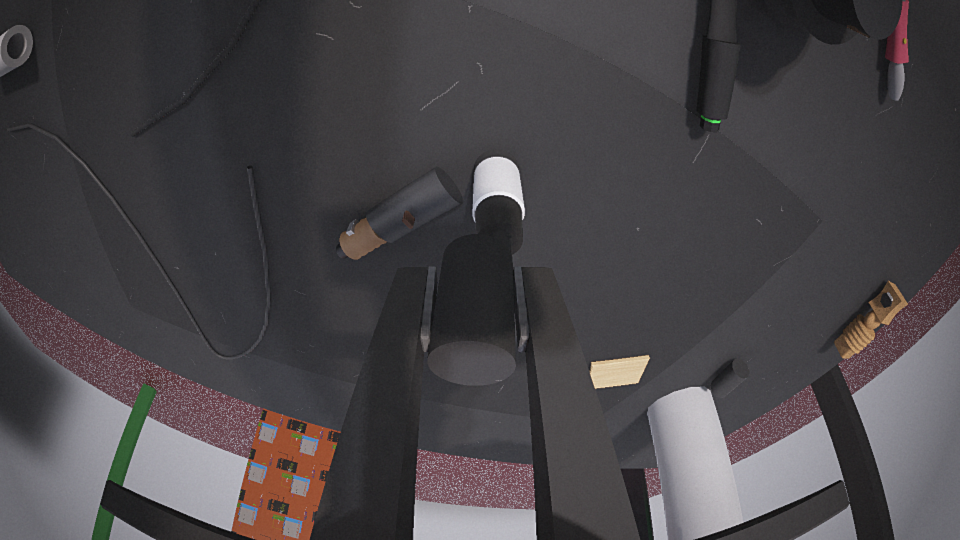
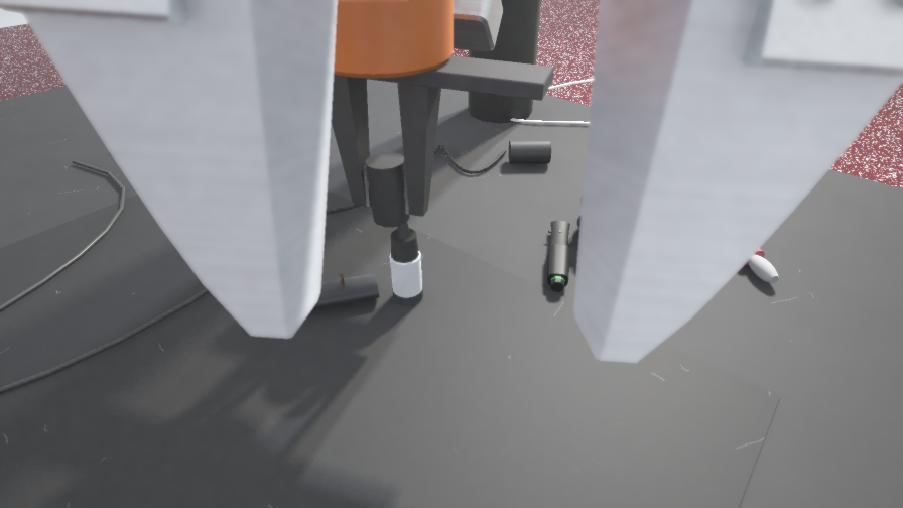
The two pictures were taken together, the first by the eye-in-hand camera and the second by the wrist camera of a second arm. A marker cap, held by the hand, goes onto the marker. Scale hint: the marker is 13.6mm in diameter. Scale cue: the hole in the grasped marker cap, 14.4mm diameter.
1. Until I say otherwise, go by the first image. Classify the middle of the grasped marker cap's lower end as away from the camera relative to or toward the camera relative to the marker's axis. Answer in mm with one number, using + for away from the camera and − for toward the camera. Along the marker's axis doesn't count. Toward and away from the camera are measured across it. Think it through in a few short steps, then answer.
The first image: leading end at (477, 260), marker at (500, 261)
The second image: leading end at (391, 217), marker at (402, 220)
Let g be the gap along the axis, d the offset away from the first image's camera, and s the offset to the right in the first image
s ≈ -5.6 mm
In the first image it looks -0.4 mm out along the axis: 0.69 g + 0.72 d + 0.03 s = -0.4
In the second image it looks 1.8 mm out along the axis: 0.85 g - 0.49 d - 0.21 s = 1.8
Solving: g = 0.4 mm, d = -0.7 mm
=> -0.7
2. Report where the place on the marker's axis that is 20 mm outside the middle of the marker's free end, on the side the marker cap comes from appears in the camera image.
(502, 326)
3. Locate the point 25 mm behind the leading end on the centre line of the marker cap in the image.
(472, 346)
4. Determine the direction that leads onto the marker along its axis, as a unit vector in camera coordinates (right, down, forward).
[0.02, -0.70, 0.72]
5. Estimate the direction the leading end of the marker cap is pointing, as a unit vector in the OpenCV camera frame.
[0.05, -0.70, 0.72]
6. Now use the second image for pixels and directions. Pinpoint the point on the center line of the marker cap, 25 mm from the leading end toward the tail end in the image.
(386, 169)
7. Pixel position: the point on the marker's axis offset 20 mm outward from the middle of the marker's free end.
(399, 182)
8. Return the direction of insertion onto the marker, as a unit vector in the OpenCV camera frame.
[0.01, 0.81, 0.58]
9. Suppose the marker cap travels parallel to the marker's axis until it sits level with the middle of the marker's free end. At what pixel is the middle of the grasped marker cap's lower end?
(391, 218)
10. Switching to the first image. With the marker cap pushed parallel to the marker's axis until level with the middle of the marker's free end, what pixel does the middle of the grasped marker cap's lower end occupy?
(477, 259)
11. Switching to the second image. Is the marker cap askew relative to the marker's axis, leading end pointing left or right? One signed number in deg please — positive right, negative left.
+1
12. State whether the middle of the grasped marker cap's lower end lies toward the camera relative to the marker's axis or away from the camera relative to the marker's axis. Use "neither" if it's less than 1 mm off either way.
Away
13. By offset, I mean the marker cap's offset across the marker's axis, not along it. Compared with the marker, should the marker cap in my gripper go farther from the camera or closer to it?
It should go closer to the camera.
